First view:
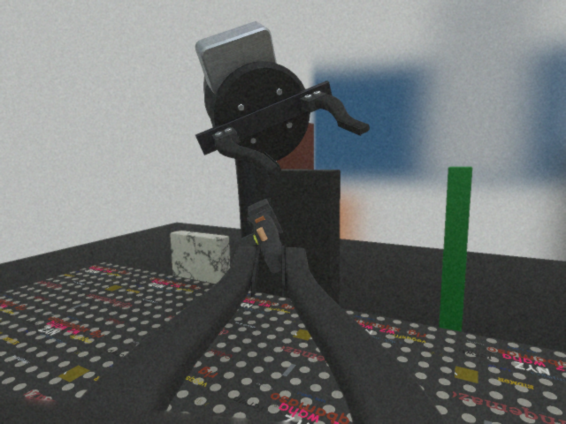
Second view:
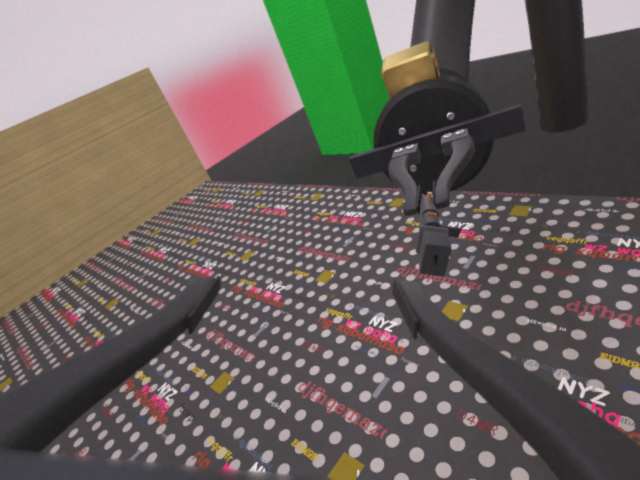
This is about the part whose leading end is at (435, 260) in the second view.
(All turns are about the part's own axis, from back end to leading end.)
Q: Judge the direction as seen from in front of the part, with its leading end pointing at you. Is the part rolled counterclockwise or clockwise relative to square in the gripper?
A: Clockwise
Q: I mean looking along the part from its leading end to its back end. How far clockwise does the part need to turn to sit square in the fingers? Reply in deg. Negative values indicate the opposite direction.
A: -26
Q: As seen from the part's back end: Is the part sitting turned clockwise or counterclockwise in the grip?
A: Counterclockwise
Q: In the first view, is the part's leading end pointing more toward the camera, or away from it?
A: Away
